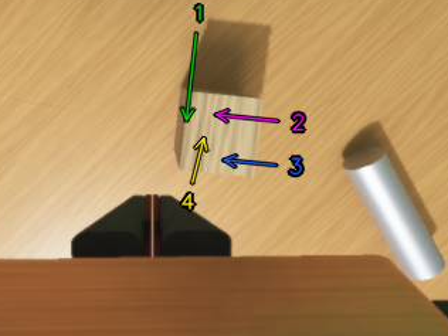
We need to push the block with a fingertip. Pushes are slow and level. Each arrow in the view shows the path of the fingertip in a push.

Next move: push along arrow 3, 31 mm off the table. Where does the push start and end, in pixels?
From (276, 165) to (224, 160)

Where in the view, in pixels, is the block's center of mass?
(213, 127)

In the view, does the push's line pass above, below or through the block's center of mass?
Below it

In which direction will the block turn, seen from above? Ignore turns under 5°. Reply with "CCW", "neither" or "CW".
CW
